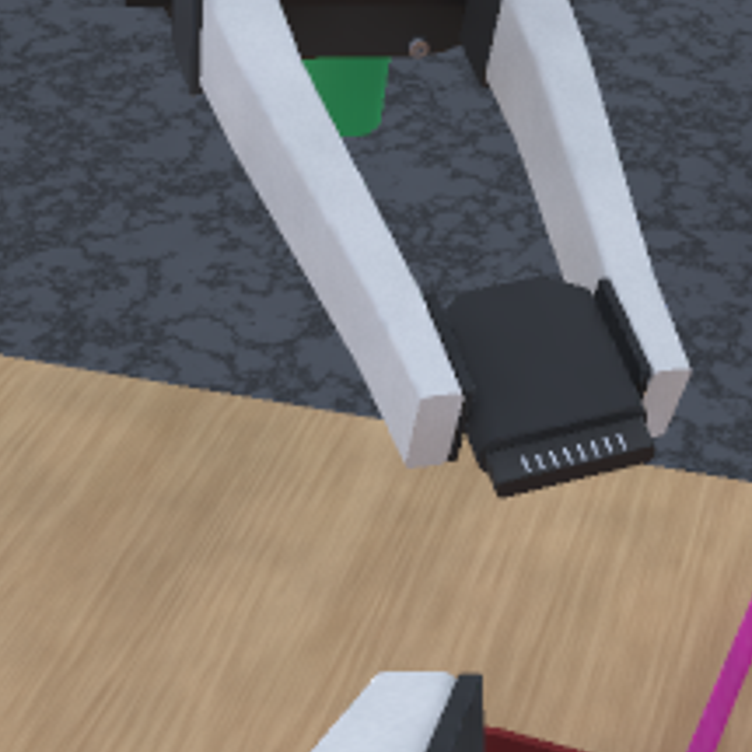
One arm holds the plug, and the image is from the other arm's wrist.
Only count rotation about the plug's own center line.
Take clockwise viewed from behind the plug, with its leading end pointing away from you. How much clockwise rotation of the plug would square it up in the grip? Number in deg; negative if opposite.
-10.0

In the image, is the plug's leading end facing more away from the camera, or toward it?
toward

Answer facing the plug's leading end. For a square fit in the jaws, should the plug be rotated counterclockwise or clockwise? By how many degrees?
clockwise, 10.0°
